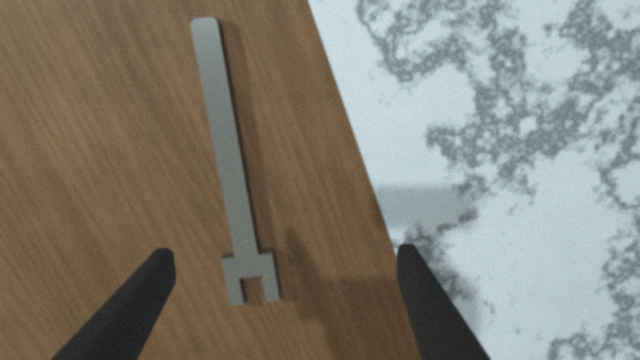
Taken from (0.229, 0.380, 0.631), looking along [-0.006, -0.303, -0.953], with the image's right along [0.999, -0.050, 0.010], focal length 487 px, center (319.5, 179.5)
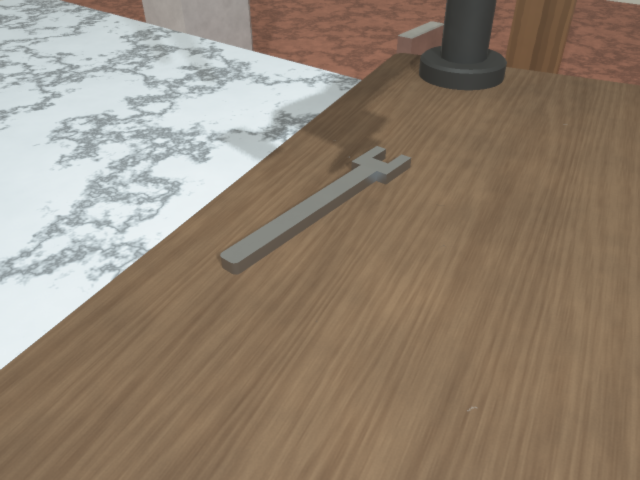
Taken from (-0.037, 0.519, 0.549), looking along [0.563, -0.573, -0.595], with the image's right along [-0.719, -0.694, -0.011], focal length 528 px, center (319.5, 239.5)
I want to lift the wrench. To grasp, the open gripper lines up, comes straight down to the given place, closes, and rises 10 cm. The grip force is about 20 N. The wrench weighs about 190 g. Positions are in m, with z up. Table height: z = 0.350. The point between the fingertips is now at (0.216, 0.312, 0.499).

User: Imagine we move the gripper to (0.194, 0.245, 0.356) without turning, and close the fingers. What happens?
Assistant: It slips out of the fingers as they lift.
